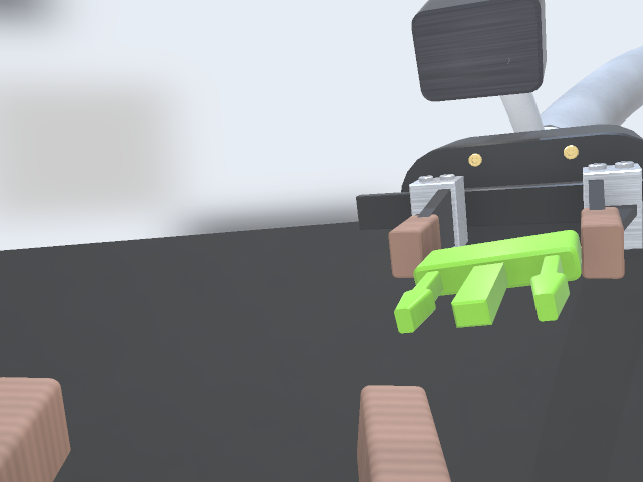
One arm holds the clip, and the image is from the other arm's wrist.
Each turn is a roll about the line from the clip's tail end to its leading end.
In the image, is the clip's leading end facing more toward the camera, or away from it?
toward
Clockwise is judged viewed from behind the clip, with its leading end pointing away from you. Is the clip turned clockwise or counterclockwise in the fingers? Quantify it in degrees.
7.8° clockwise
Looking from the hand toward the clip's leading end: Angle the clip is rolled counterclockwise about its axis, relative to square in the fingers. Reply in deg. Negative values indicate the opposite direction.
-7.8
